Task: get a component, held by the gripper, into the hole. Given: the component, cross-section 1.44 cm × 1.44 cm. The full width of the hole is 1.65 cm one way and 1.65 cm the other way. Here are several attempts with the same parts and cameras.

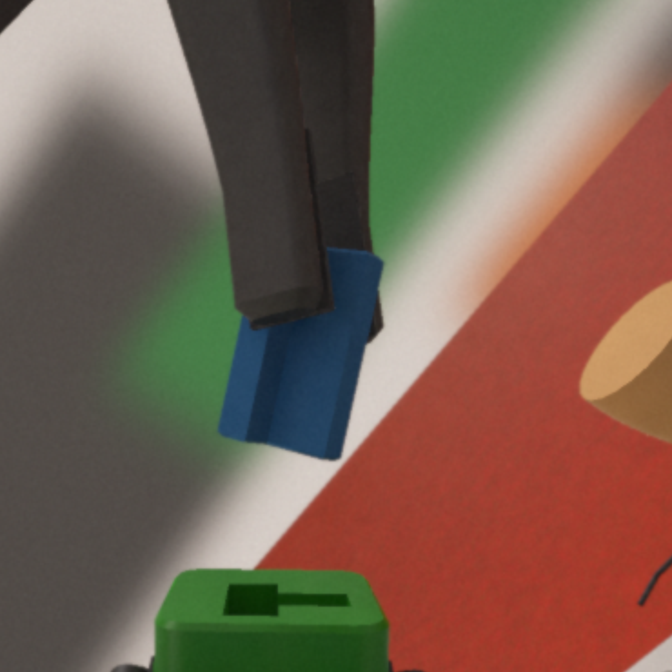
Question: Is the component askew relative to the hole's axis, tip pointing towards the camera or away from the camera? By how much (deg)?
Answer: 0°
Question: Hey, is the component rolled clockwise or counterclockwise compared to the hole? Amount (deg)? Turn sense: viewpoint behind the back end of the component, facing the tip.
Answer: clockwise, 36°
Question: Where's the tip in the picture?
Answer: (288, 449)
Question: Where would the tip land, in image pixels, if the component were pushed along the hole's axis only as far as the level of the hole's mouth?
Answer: (286, 591)
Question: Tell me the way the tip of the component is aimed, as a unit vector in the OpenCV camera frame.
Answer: [-0.21, 0.98, 0.03]

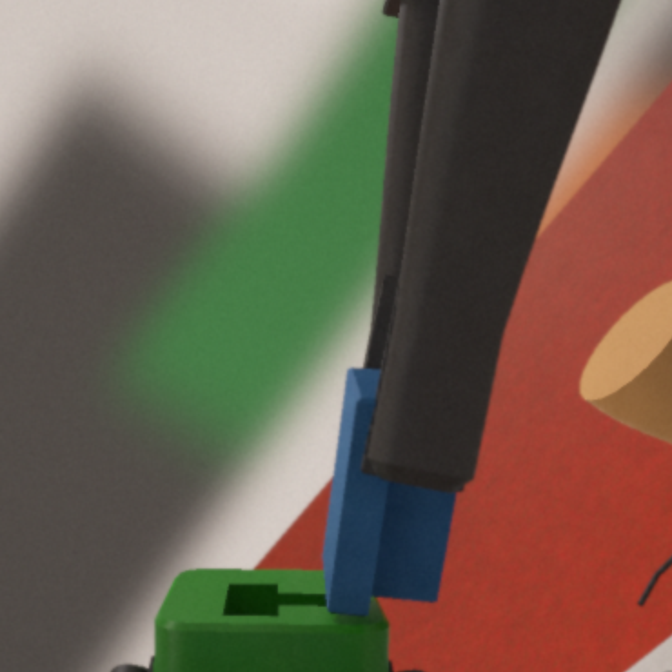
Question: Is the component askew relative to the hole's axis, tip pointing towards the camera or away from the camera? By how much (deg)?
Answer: away, 16°
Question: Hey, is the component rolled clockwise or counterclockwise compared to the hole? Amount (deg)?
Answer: 0°
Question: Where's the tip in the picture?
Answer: (379, 591)
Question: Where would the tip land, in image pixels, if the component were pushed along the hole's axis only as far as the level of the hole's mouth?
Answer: (378, 604)
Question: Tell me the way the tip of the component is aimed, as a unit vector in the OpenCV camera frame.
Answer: [-0.10, 0.95, 0.30]
